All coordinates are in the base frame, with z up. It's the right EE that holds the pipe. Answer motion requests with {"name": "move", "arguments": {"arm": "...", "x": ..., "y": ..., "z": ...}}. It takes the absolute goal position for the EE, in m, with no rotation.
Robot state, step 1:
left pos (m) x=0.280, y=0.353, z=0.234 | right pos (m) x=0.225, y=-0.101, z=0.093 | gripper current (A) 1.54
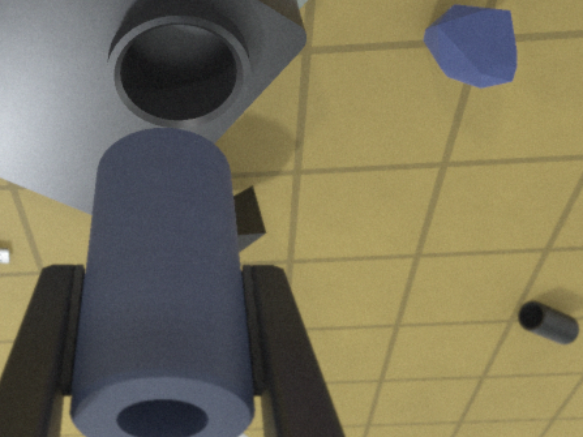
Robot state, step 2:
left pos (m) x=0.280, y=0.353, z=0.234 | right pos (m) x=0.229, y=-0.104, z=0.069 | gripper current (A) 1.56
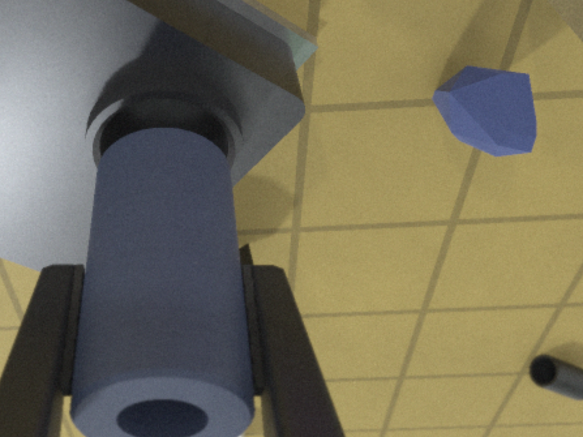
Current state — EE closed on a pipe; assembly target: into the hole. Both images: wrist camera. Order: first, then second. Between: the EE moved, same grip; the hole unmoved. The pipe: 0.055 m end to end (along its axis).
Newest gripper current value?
1.56 A
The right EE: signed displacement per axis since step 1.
x=0.004, y=-0.003, z=-0.024
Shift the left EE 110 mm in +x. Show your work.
Now at x=0.280, y=0.353, z=0.234
Move by x=0.110, y=0.000, z=0.000
x: 0.280 + 0.110 = 0.390
y: 0.353 + 0.000 = 0.353
z: 0.234 + 0.000 = 0.234
Answer: {"name": "move", "arguments": {"arm": "left", "x": 0.390, "y": 0.353, "z": 0.234}}
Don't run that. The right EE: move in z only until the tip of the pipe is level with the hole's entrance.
{"name": "move", "arguments": {"arm": "right", "x": 0.229, "y": -0.104, "z": 0.061}}
